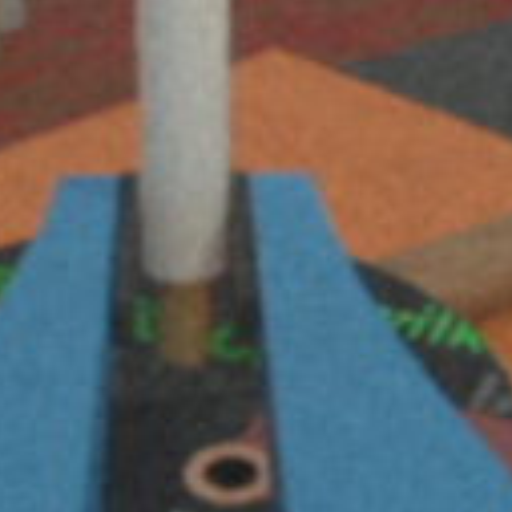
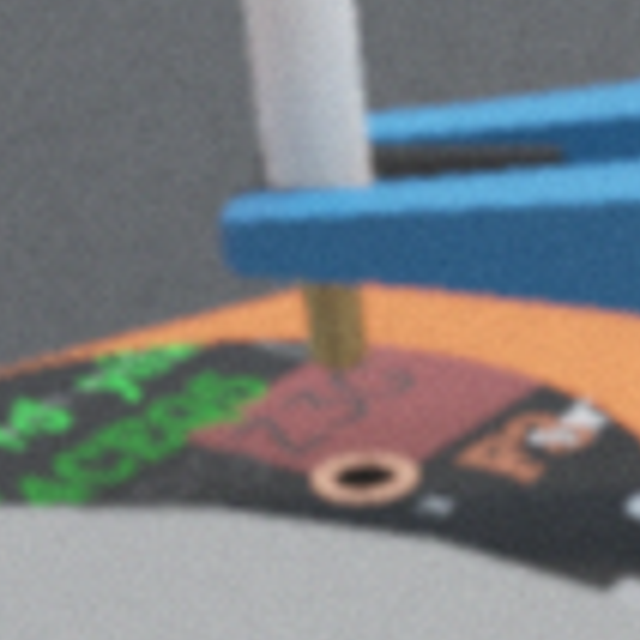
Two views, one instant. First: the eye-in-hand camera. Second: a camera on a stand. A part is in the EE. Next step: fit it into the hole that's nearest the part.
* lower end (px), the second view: (340, 362)
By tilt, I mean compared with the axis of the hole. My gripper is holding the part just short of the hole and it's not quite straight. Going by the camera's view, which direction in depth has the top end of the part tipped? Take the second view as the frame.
Away from the camera
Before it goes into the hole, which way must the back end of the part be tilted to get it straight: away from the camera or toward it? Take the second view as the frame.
The back end must be tilted 2.4° toward the camera.
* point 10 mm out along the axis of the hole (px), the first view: (228, 389)
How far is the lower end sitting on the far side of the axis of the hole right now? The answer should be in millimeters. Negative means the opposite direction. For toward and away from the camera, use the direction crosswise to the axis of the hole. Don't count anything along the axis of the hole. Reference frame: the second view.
-4.3
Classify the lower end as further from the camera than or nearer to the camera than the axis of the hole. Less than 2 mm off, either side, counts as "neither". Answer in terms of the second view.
nearer
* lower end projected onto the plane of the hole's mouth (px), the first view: (189, 473)
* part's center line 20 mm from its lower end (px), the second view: (315, 150)
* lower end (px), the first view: (184, 357)
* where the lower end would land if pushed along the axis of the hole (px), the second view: (353, 497)
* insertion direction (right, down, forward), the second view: [-0.01, 0.84, 0.54]
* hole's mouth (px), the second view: (364, 477)
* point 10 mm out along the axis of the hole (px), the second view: (355, 380)
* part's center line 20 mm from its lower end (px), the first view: (183, 179)
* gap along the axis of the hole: 13.8 mm
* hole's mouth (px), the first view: (231, 473)
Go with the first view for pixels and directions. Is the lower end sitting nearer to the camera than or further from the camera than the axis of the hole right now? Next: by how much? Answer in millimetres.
0.3 mm further
